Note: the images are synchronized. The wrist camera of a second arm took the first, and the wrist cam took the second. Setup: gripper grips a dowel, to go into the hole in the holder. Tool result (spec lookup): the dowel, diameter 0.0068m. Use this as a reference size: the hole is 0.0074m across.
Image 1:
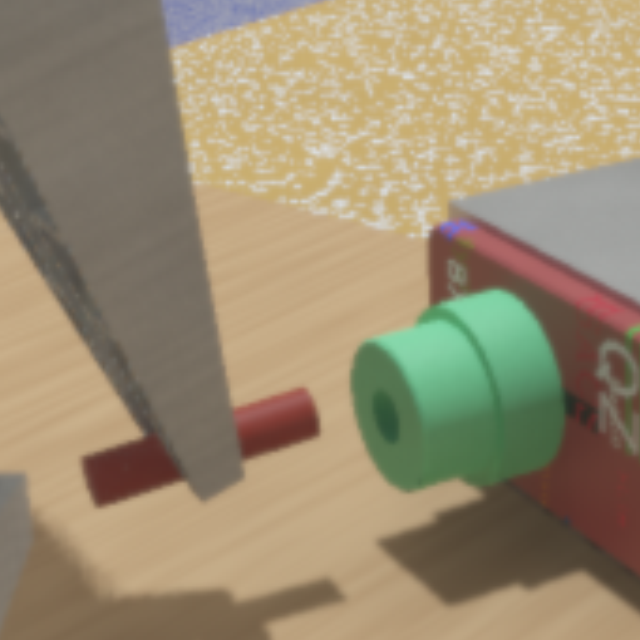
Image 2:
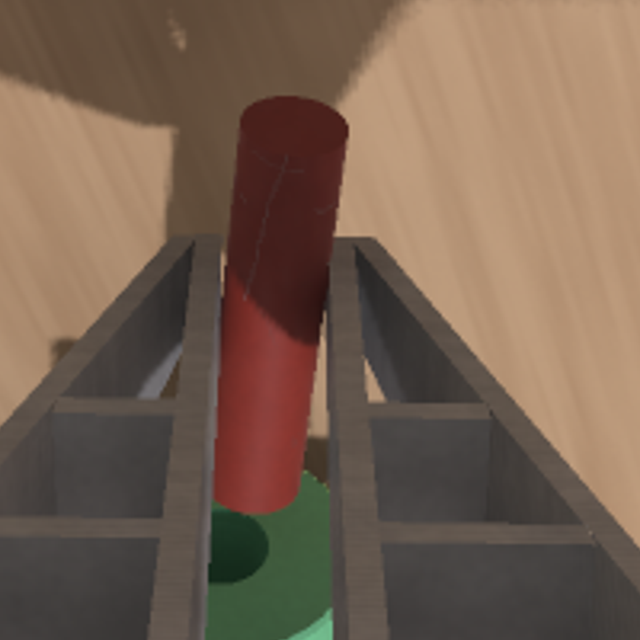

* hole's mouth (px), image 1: (386, 416)
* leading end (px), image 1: (309, 412)
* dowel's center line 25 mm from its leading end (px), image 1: (124, 471)
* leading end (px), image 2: (251, 480)
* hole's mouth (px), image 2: (218, 545)
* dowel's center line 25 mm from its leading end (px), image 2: (287, 185)
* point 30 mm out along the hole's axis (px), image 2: (224, 231)
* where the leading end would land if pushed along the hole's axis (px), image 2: (248, 572)
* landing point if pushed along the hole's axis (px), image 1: (376, 393)
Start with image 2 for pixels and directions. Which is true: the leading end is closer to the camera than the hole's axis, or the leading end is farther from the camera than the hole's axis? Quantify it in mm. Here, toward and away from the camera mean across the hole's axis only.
closer, 2 mm
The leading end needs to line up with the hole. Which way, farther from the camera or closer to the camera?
farther
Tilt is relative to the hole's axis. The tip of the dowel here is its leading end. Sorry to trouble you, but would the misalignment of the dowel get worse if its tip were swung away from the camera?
No
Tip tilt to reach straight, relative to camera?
4° away from the camera.
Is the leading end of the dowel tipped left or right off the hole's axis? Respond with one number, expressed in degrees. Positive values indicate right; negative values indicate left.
-4
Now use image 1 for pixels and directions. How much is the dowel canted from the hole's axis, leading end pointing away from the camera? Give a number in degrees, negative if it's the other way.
-5
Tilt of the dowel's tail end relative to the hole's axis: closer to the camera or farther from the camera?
farther
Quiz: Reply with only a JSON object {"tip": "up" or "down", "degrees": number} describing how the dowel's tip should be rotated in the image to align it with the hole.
{"tip": "down", "degrees": 2}
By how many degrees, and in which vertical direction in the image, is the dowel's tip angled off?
2° up
